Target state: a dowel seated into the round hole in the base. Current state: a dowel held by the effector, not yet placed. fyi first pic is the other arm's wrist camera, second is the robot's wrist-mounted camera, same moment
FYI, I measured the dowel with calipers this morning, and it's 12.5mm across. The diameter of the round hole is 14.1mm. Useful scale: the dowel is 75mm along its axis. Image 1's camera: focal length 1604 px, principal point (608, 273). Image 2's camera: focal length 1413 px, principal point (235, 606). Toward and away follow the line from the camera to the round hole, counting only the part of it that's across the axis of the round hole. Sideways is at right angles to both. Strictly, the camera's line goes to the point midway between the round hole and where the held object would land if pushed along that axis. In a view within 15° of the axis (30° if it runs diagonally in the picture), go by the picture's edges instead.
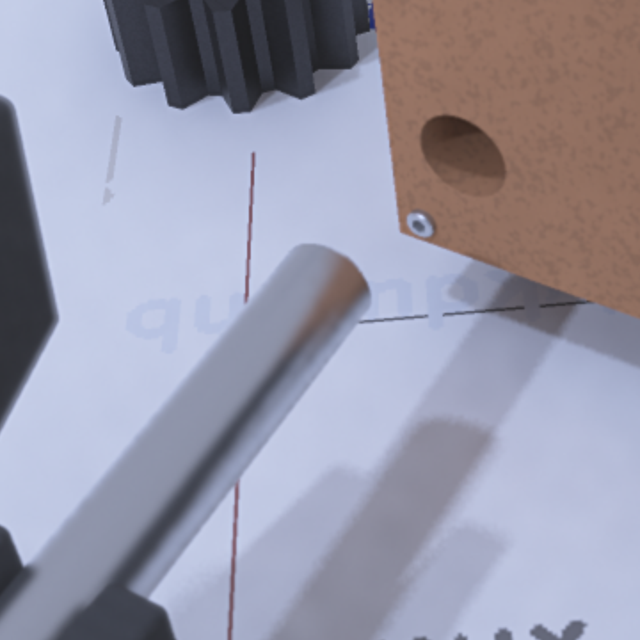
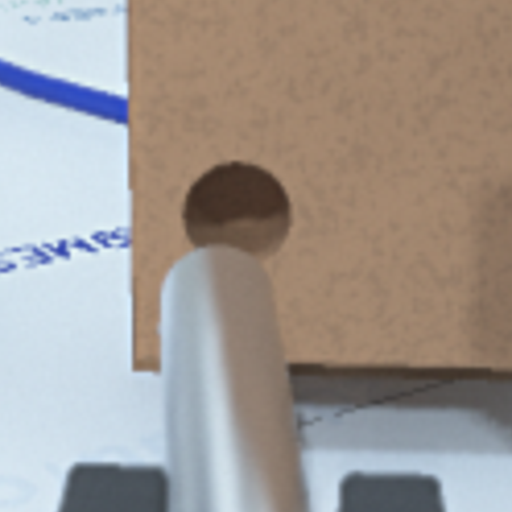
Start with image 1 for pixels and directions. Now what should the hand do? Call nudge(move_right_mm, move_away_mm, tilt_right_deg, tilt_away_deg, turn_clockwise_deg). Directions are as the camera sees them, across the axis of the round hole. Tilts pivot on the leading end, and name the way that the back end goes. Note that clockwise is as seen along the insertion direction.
nudge(2.2, -0.3, -3, 1, 0)

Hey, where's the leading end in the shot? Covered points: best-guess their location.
(334, 274)

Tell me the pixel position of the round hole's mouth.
(462, 156)

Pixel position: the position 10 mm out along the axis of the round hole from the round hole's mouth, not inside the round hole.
(425, 198)

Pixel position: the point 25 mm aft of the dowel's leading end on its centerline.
(227, 408)

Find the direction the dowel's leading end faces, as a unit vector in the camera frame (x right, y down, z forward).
[0.40, -0.64, 0.66]

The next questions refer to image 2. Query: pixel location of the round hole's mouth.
(237, 216)

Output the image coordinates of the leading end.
(217, 295)

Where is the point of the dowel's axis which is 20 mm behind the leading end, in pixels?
(224, 373)

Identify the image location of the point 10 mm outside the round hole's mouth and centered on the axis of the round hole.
(236, 243)

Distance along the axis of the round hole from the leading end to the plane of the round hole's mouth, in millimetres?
29.1 mm

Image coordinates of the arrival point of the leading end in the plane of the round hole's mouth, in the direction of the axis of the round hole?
(221, 208)

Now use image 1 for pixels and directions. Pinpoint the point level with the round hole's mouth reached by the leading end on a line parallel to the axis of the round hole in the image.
(449, 146)
